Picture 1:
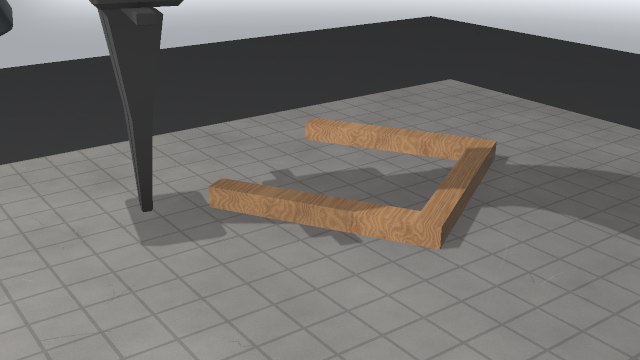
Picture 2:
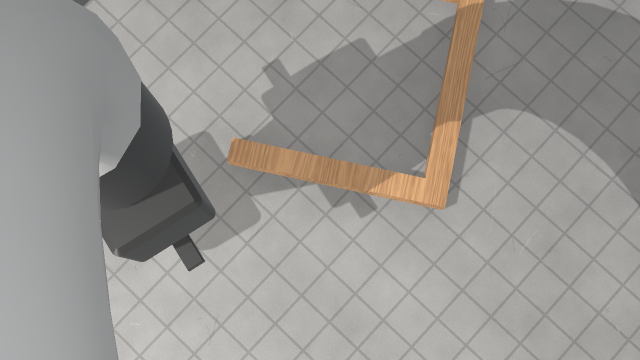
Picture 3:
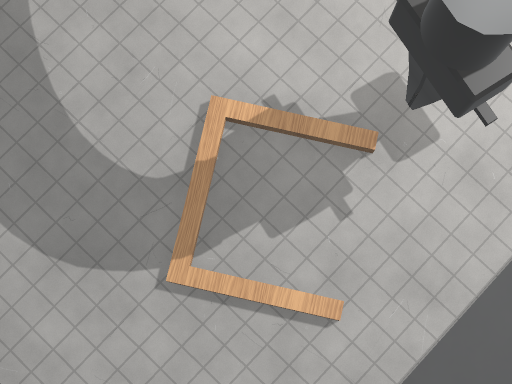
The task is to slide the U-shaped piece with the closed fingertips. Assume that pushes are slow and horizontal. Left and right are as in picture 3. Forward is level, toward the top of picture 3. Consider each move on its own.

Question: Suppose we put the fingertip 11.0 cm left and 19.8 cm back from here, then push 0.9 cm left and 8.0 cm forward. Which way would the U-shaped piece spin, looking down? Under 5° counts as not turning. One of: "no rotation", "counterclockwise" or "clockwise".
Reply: counterclockwise

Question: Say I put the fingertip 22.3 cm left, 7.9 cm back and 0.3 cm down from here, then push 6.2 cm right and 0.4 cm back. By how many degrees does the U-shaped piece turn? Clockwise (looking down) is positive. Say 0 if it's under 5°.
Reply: 0

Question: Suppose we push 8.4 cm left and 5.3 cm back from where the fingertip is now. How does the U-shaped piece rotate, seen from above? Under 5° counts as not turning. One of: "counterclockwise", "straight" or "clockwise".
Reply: clockwise

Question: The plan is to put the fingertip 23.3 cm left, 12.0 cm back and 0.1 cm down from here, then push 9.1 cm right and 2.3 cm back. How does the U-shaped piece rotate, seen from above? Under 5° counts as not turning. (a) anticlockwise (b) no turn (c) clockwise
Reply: a

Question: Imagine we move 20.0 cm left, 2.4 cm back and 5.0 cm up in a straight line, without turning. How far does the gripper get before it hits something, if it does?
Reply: All the way

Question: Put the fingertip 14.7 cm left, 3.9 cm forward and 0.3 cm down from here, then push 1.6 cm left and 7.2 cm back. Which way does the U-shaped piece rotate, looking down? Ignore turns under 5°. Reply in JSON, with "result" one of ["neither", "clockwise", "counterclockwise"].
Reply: {"result": "counterclockwise"}

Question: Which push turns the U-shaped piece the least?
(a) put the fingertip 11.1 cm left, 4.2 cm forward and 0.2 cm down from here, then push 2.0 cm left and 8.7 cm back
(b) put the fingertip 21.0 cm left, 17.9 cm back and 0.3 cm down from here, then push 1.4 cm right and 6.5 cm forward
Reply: (a)

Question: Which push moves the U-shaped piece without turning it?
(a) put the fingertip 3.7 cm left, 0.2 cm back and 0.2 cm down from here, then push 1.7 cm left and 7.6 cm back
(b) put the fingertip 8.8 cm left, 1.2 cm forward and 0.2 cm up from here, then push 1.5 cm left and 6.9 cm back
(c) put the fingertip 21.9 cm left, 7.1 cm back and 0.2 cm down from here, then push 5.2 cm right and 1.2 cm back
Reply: (c)

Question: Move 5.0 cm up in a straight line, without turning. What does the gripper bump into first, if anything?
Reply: Nothing

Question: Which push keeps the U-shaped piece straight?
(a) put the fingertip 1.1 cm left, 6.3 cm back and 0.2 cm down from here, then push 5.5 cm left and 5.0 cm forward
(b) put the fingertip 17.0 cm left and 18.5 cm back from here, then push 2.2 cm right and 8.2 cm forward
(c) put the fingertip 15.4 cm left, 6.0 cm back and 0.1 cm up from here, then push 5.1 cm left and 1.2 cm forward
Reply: (b)

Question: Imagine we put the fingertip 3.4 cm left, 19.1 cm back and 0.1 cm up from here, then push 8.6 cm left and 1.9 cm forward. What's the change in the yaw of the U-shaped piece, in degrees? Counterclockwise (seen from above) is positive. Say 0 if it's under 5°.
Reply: -17

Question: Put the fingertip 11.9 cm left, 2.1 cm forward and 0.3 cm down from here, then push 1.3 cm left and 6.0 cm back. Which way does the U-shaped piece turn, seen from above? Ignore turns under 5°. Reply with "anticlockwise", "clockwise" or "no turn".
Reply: no turn

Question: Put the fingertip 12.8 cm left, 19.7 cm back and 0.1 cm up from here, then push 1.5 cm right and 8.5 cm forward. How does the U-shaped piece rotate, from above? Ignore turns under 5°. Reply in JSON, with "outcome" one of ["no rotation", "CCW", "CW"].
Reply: {"outcome": "CCW"}

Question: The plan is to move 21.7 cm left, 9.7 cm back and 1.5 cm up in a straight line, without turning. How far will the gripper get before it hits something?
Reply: About 4.5 cm
